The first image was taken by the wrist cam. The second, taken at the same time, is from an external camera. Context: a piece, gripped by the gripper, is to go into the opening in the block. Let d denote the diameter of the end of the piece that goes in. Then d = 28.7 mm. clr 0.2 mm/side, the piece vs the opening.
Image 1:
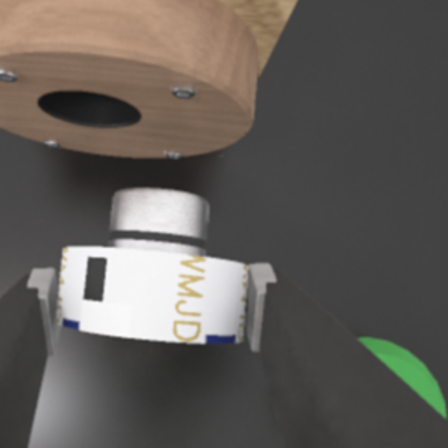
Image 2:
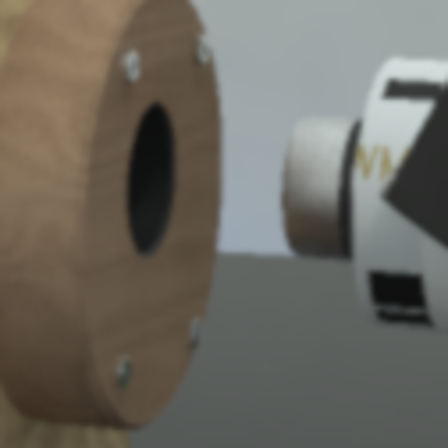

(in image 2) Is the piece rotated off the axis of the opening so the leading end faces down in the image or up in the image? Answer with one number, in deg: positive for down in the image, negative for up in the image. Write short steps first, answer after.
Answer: Leading end at (300, 186)
10 mm back along its center line: (348, 189)
If it were straight, that would be at (348, 189)
The difference has a component of 0.0 px down in the image
At about 4.97 px/mm, that's 0.0 / 4.97 = 0.0 mm
Its rear end leans asin(0.0 / 10) = 0° that way
Final answer: 0
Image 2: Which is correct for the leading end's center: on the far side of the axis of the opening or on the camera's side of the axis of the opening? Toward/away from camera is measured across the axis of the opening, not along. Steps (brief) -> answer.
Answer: Image 2: leading end at (300, 186), opening at (152, 180)
Image 1: leading end at (161, 198), opening at (89, 111)
Let g be the gap along the axis, d the offset away from image 2's camera, and s the offset downward in image 2
s ≈ -0.9 mm
In image 2 it looks 30.0 mm out along the axis: 0.95 g + 0.31 d = 30.0
In image 1 it looks 23.8 mm across the axis (right is positive): 1.0 d + 0.02 s = 23.8
Solving: g = 23.8 mm, d = 23.8 mm
Final answer: Far side
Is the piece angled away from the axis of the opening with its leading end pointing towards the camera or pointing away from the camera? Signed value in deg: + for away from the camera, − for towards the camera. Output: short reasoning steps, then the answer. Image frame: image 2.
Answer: If it were straight, the piece would be seen about 75° from end-on
It's seen about 75° from end-on
Its rear end leans 75 - 75 = 0°
Final answer: 0
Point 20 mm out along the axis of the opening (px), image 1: (82, 176)
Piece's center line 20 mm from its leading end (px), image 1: (155, 265)
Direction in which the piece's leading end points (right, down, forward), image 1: [0.10, -0.99, 0.10]
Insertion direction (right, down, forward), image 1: [0.10, -0.99, 0.10]
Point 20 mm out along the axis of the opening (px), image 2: (249, 187)
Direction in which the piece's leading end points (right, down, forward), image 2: [-0.94, -0.05, 0.33]
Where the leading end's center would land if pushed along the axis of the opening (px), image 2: (188, 178)
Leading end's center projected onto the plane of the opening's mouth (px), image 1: (168, 121)
